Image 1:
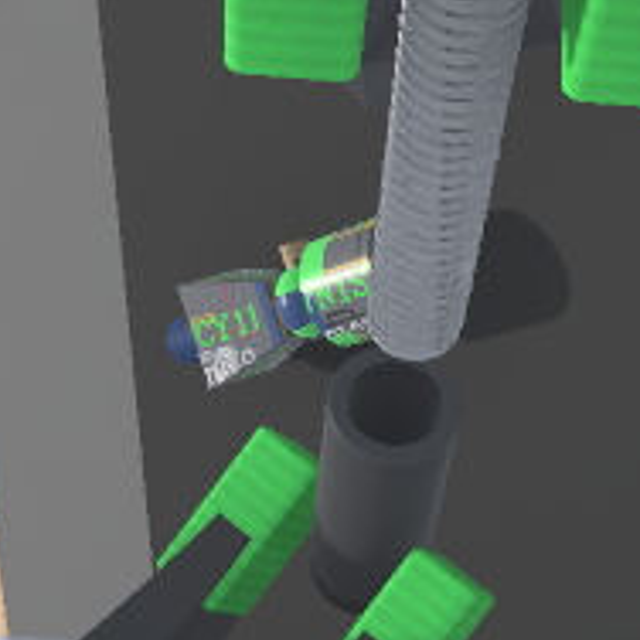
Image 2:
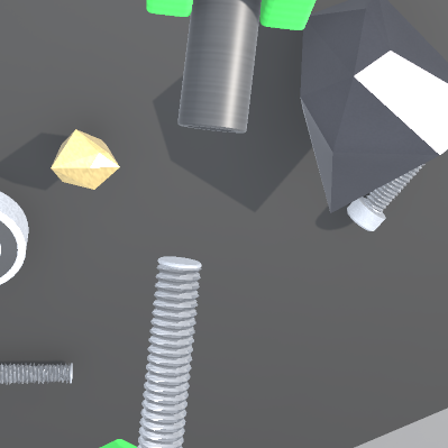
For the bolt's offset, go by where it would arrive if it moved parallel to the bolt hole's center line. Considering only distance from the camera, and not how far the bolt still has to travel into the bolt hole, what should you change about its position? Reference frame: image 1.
Move it farther from the camera

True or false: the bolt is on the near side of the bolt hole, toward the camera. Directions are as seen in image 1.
True
